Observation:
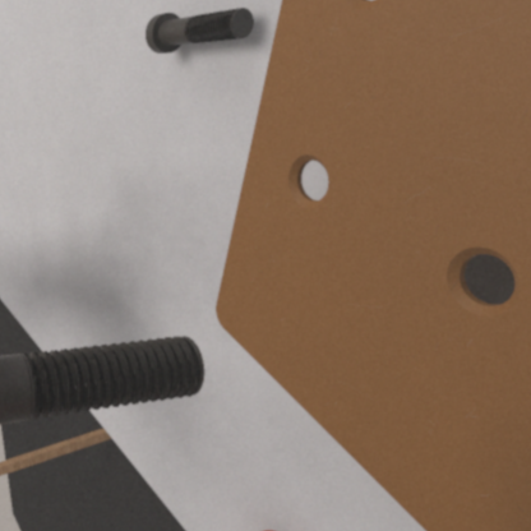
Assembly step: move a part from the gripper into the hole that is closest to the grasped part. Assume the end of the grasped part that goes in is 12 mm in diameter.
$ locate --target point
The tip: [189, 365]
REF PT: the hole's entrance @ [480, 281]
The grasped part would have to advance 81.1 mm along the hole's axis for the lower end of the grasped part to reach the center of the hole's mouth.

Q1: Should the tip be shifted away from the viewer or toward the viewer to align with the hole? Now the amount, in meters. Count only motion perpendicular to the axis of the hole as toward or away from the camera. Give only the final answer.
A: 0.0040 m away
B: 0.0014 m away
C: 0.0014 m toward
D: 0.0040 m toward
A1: C
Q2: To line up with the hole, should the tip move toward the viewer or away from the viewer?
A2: Toward
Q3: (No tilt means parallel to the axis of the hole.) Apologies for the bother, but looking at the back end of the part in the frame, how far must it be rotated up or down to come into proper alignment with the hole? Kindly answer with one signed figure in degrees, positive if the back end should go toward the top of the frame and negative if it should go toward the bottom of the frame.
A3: -8°
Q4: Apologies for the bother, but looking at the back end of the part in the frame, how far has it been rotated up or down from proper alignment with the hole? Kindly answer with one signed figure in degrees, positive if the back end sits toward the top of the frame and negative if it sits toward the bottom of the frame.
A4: +8°
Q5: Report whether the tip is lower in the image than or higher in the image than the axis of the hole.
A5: Higher
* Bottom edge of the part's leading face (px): [195, 394]
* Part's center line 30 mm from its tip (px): [42, 384]
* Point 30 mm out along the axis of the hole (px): [389, 310]
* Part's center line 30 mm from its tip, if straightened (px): [46, 408]
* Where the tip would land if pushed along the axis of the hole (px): [473, 278]
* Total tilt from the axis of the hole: 8 degrees
